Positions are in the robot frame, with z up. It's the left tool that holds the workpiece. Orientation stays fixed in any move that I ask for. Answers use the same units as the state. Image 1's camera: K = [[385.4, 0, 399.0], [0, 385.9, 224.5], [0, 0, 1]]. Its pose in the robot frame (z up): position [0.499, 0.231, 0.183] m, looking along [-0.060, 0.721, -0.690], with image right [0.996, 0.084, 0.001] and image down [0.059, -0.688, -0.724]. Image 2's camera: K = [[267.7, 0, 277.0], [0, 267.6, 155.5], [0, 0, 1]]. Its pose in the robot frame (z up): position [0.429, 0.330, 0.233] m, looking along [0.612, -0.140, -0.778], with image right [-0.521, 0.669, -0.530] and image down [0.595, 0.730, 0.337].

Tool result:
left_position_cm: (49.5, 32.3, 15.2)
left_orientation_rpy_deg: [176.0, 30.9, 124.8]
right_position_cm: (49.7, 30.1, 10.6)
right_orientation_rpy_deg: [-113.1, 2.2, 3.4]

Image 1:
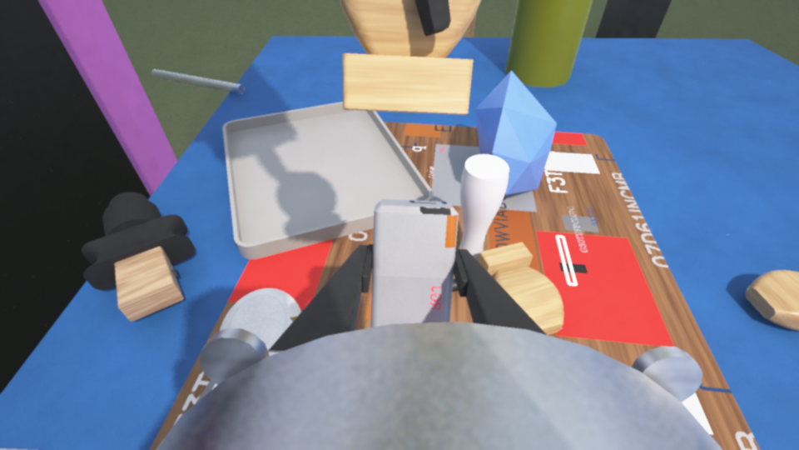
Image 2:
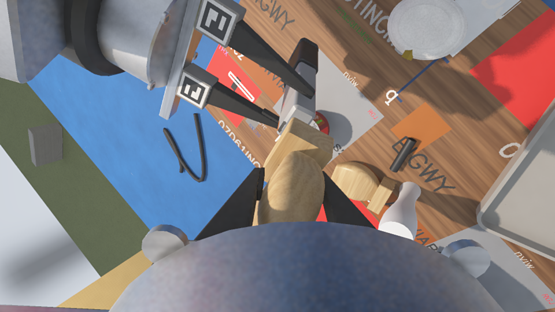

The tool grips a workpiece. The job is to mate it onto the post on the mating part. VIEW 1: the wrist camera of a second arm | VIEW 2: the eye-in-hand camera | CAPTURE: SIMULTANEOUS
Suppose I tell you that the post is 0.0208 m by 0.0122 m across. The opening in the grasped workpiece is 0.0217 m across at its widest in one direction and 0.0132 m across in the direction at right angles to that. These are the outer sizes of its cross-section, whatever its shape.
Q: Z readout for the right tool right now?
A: 10.6
